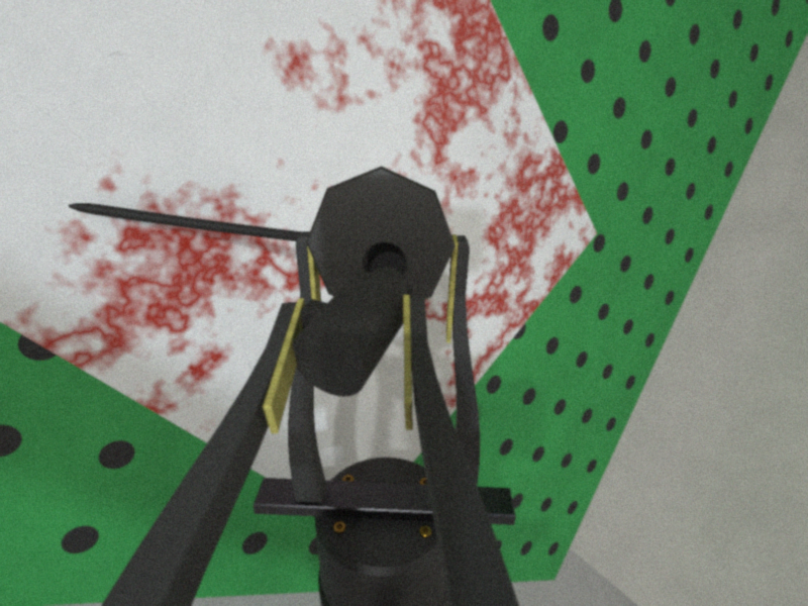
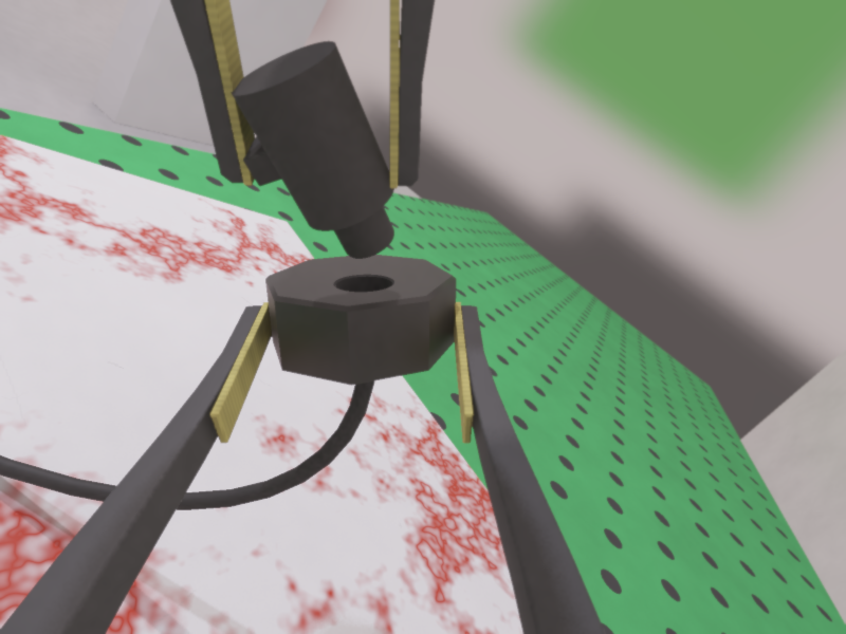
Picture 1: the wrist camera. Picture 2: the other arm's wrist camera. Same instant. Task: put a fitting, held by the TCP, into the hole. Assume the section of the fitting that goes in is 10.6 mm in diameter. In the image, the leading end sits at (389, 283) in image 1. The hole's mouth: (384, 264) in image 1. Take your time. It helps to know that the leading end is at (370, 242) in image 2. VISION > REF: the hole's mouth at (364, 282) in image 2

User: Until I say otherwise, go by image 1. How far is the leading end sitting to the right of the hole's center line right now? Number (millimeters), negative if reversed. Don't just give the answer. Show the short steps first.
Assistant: Leading end at (389, 283), hole at (384, 264)
Gap along the axis ≈ 9.5 mm
Pushed straight in, it lands at (391, 277)
Its miss has a component of 6.9 px to the right
Scale that way ≈ 3.49 px/mm
Offset = 6.9 / 3.49 = 2.0 mm
Final answer: 2.0

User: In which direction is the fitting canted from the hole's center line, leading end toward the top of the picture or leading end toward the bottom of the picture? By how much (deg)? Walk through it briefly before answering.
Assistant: Leading end at (389, 283)
30 mm back along its center line: (336, 353)
If it were straight, that would be at (380, 311)
The difference has a component of 47.9 px toward the bottom of the picture
At about 4.52 px/mm, that's 47.9 / 4.52 = 10.6 mm
Its rear end leans asin(10.6 / 30) = 21° that way, so its leading end points toward the top of the picture
Final answer: 21° up

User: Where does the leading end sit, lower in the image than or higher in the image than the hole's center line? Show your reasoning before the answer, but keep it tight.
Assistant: Leading end at (389, 283), hole at (384, 264)
Gap along the axis ≈ 9.5 mm
Pushed straight in, it lands at (391, 277)
Its miss has a component of 12.9 px toward the bottom of the picture
Scale that way ≈ 3.46 px/mm
Offset = 12.9 / 3.46 = 3.7 mm
Final answer: lower

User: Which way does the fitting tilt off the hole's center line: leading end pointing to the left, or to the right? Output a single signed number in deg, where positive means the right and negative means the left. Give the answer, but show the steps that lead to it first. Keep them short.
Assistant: Leading end at (389, 283)
30 mm back along its center line: (336, 353)
If it were straight, that would be at (380, 311)
The difference has a component of 46.8 px to the left
At about 4.69 px/mm, that's 46.8 / 4.69 = 10.0 mm
Its rear end leans asin(10.0 / 30) = 19° that way, so its leading end points to the right
Final answer: 19
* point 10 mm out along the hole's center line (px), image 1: (382, 269)
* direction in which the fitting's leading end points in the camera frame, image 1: [0.36, -0.54, 0.76]
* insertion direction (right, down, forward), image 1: [0.03, -0.23, 0.97]
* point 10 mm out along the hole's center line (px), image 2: (362, 235)
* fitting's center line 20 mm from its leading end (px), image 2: (324, 150)
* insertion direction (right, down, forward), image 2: [0.00, 0.93, 0.36]
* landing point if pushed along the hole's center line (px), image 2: (372, 287)

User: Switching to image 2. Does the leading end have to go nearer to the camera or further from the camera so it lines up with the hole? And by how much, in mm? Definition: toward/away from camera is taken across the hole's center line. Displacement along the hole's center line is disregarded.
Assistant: 3.9 mm further
